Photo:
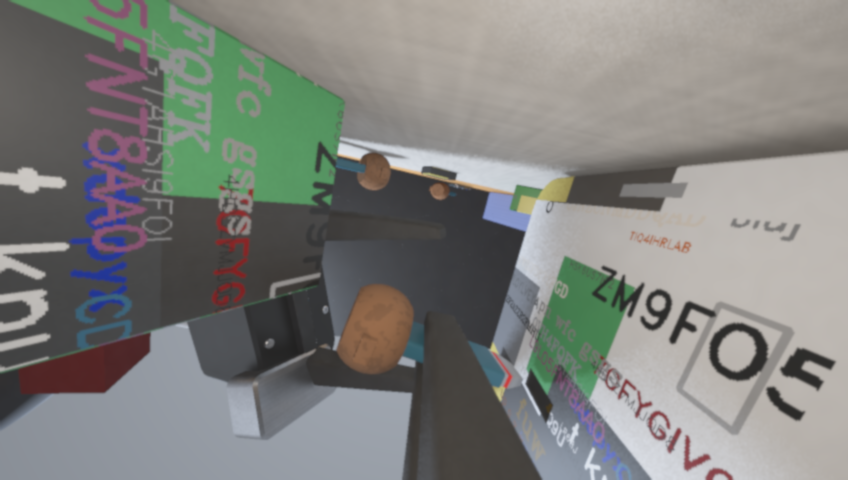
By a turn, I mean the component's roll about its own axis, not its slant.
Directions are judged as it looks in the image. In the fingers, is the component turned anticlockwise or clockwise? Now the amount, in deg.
Anticlockwise, 4 degrees
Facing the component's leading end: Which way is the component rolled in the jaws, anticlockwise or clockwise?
Clockwise
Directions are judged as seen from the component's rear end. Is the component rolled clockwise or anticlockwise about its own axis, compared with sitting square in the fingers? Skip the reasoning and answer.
Anticlockwise
